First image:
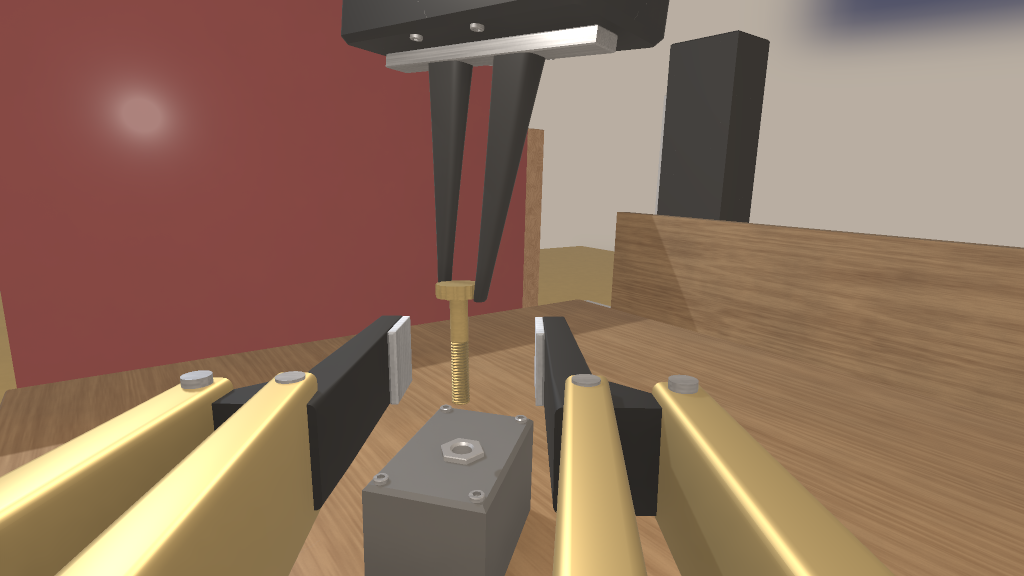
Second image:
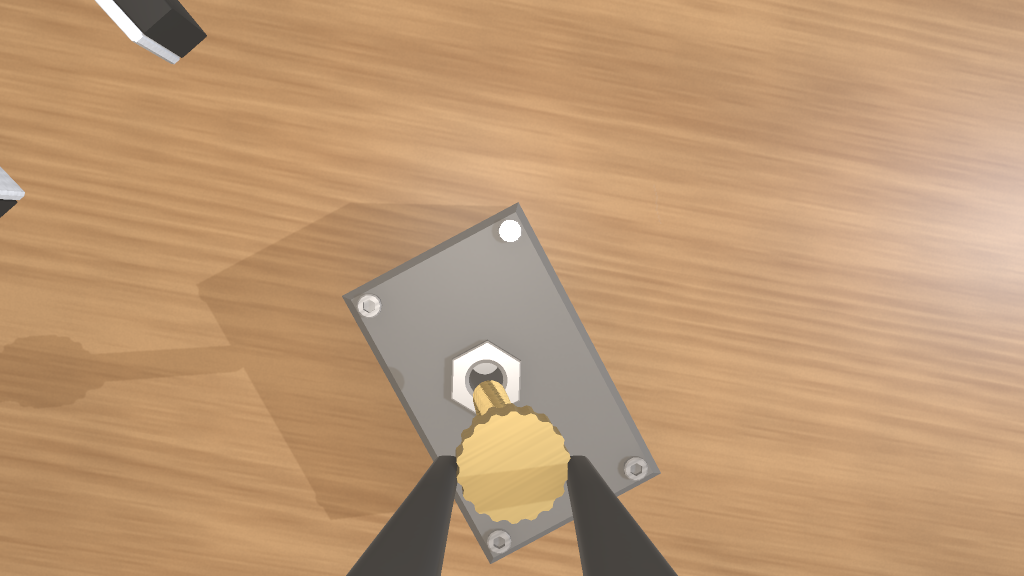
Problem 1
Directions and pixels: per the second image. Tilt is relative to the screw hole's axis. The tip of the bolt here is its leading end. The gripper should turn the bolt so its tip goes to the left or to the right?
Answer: So the tip goes to the right.
